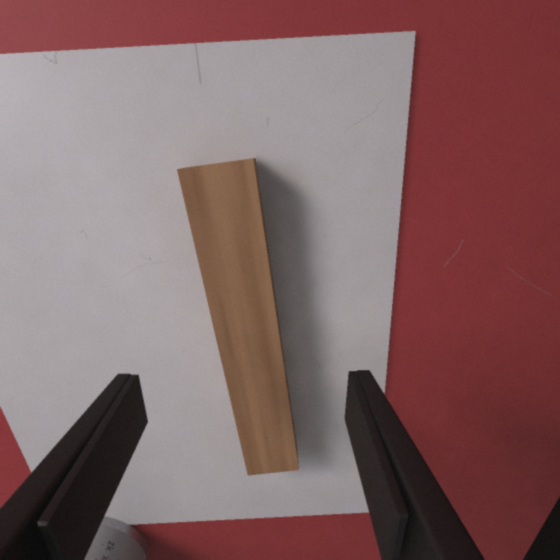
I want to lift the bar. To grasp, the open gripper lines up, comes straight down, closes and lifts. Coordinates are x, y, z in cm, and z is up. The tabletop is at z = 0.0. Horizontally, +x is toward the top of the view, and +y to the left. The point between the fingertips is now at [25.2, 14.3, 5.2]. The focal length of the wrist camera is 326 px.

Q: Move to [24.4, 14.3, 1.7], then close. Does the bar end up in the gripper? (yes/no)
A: no
